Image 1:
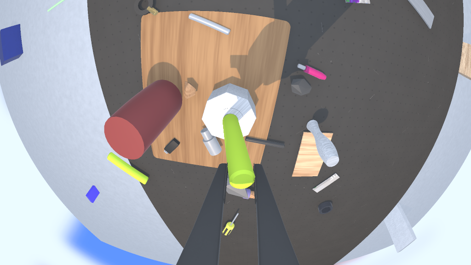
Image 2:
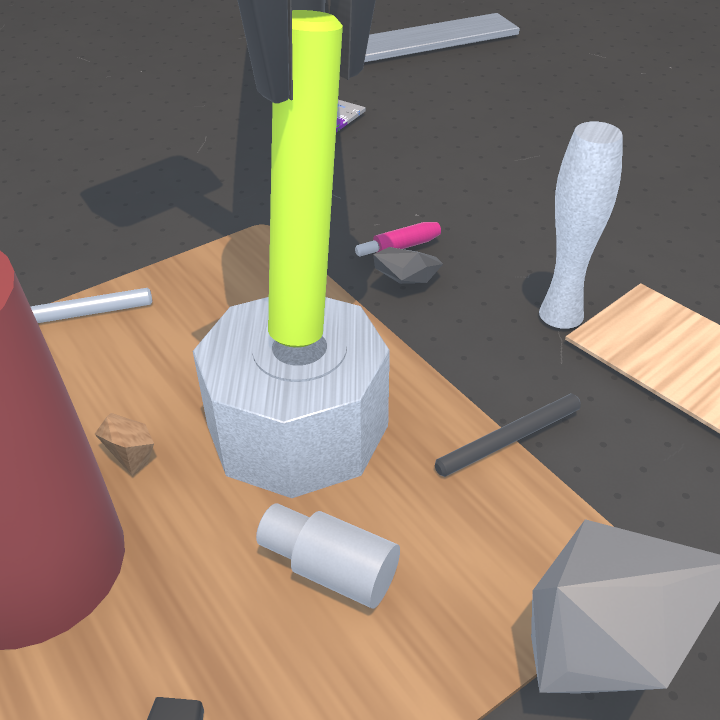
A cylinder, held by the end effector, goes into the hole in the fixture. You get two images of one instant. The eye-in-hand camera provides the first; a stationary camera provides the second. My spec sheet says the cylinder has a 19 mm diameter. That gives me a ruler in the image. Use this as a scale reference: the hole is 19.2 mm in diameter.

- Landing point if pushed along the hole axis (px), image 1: (230, 119)
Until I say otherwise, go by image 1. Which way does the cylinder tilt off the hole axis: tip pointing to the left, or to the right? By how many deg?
9 degrees left
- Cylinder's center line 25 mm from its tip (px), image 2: (298, 271)
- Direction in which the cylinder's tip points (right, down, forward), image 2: [-0.08, 0.83, 0.55]
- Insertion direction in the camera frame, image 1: [0.06, -0.53, 0.85]
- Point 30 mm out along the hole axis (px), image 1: (228, 133)
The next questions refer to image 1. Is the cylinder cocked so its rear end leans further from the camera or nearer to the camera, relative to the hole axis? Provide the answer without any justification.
Nearer
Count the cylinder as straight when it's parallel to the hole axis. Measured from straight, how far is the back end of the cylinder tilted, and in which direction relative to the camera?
5°, toward the camera
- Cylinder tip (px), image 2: (295, 335)
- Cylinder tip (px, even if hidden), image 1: (230, 120)
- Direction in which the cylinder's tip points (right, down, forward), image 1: [-0.11, -0.47, 0.87]
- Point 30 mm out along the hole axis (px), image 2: (294, 277)
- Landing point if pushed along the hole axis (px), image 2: (296, 344)
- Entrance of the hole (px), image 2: (299, 346)
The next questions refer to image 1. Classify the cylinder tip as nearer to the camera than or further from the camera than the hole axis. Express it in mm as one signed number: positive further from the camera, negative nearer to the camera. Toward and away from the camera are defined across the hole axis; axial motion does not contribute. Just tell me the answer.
-1.9
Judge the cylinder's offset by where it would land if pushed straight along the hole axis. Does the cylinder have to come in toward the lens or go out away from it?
out
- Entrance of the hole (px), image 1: (230, 120)
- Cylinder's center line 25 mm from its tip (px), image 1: (232, 130)
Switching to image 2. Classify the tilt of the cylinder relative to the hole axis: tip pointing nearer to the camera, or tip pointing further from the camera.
Nearer
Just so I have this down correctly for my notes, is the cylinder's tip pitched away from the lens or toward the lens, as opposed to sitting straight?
Toward
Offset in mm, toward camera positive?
-1.5 mm
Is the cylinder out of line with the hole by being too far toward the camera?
No
